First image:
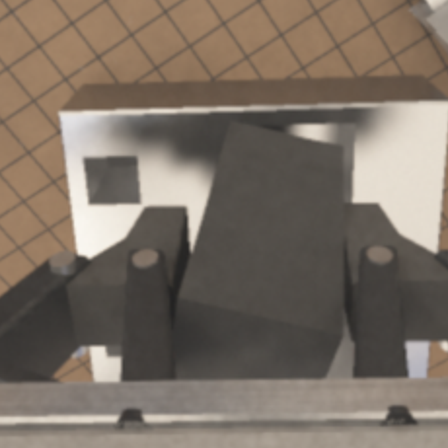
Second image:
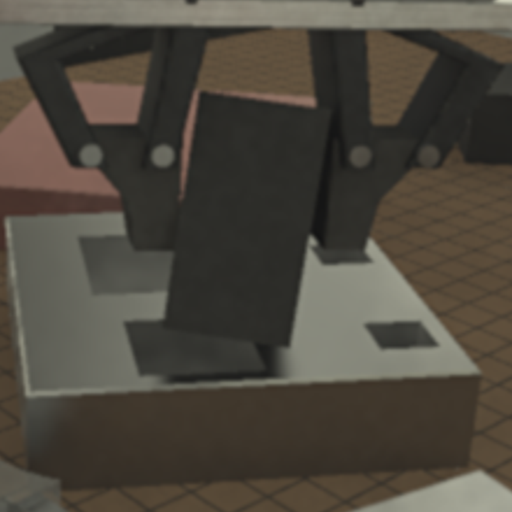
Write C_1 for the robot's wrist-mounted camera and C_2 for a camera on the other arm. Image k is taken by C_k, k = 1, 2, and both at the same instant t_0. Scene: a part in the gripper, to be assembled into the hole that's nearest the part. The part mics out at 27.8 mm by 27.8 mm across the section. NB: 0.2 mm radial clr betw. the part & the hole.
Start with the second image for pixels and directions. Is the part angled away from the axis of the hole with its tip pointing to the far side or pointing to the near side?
near side
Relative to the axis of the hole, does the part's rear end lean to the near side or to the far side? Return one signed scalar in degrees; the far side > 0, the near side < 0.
15.5
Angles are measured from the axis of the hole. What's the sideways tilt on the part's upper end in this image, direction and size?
Right, 6.6°
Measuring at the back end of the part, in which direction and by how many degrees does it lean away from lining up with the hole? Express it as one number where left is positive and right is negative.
-6.6°
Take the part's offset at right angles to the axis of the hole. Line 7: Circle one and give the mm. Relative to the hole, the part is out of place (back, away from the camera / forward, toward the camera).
Forward, toward the camera, 1 mm
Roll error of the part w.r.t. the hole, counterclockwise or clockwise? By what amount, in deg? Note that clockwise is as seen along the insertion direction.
11.7° clockwise
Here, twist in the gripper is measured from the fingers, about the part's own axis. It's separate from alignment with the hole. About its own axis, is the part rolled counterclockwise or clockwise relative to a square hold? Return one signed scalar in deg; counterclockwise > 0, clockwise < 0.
-10.9
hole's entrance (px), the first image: (300, 174)
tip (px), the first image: (275, 176)
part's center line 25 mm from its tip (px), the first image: (264, 251)
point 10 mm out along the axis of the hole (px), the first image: (305, 192)
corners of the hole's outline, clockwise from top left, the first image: (245, 126), (355, 123), (352, 220), (248, 223)
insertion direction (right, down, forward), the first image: [-0.03, -0.29, 0.96]
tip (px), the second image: (224, 326)
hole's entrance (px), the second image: (191, 344)
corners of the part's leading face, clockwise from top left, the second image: (165, 307), (281, 325), (290, 348), (162, 328)
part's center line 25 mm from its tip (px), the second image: (242, 217)
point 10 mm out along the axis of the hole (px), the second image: (193, 305)
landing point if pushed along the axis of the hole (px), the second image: (223, 348)
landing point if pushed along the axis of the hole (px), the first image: (274, 167)
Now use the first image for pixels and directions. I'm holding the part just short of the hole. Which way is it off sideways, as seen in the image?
Left.
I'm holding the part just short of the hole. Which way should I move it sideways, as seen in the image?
Right.
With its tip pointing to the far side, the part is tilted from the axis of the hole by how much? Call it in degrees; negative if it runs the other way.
-12.0
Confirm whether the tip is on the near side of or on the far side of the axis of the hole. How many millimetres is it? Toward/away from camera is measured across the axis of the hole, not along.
4 mm to the near side
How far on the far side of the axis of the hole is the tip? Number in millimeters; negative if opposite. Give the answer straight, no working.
-4
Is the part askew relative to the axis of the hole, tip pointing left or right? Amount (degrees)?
11.8° right
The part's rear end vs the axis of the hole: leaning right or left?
left
